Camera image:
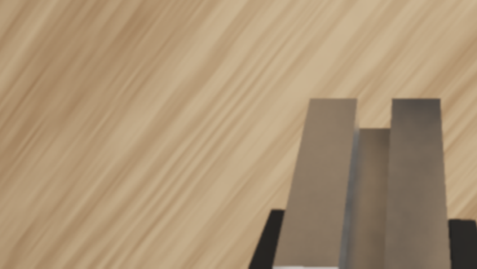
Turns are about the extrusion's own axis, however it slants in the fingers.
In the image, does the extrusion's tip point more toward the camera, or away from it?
away
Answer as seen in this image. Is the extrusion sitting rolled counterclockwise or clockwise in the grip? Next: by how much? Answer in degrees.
3° counterclockwise
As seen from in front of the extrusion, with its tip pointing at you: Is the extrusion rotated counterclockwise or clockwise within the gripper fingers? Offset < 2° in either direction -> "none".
clockwise
